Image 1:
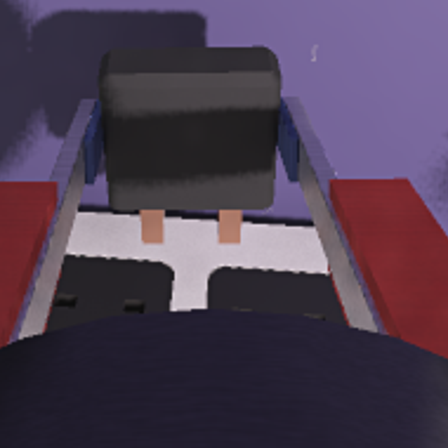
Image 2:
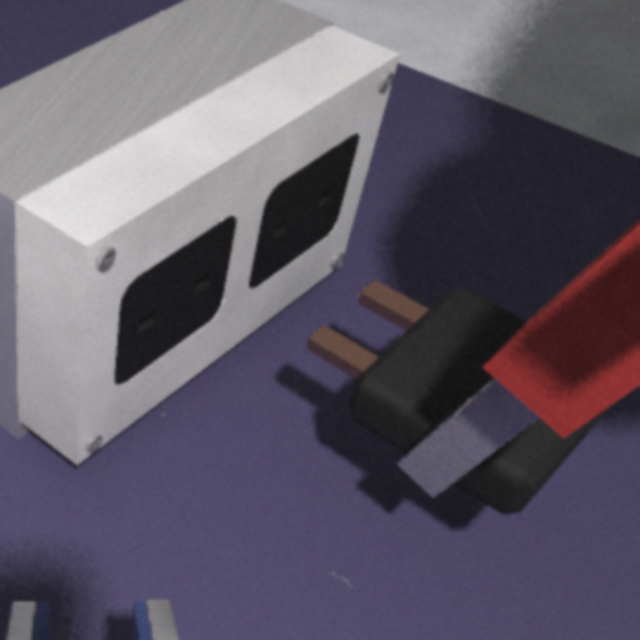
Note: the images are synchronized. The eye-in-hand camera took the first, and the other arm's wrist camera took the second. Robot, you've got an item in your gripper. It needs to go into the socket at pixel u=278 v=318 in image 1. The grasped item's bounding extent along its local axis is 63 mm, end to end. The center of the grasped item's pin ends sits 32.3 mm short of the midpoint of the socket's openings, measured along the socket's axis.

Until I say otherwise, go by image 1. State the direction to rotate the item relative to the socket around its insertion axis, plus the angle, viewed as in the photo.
clockwise, 6°

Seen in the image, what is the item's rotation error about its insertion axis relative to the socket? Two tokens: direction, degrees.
anticlockwise 6
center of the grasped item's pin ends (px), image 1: (191, 239)
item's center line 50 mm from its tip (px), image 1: (189, 102)
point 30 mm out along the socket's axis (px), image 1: (283, 250)
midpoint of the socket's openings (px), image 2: (176, 302)
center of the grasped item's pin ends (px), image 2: (339, 313)
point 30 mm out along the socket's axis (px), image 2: (268, 360)
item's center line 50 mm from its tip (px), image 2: (518, 416)
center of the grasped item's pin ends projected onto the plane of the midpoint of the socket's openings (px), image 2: (240, 256)
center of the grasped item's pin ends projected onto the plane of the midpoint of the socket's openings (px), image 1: (192, 312)
